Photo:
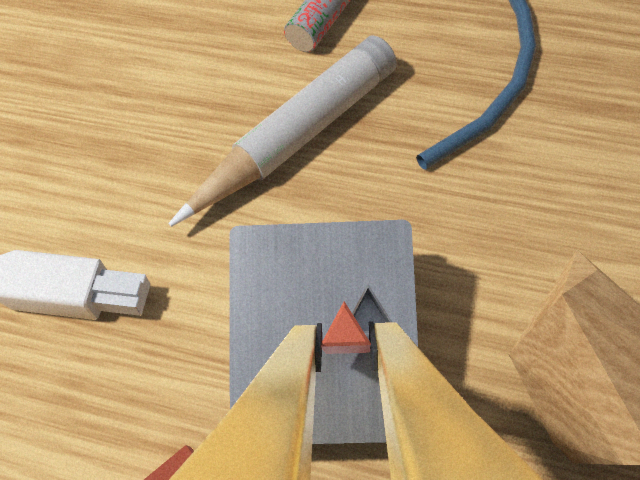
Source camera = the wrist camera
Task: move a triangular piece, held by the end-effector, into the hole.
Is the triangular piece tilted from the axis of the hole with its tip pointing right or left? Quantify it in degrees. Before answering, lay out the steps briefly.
Tip at (347, 340)
30 mm back along its center line: (345, 332)
If it were straight, that would be at (345, 332)
The difference has a component of 0.0 px left
At about 4.39 px/mm, that's 0.0 / 4.39 = 0.0 mm
Its back end leans asin(0.0 / 30) = 0° that way
So: 0°
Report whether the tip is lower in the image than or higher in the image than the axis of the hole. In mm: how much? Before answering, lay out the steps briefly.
Tip at (347, 340), hole at (369, 316)
Gap along the axis ≈ 7.9 mm
Pushed straight in, it lands at (347, 342)
Its miss has a component of 26.3 px down in the image
Scale that way ≈ 3.59 px/mm
Offset = 26.3 / 3.59 = 7.3 mm
So: Lower, 7.3 mm
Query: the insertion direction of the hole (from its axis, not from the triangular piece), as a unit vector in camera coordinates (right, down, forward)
[0.05, 0.20, 0.98]
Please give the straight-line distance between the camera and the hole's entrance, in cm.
20.6 cm
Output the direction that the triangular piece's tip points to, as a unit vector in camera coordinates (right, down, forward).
[0.05, 0.20, 0.98]
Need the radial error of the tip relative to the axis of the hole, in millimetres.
9.5 mm
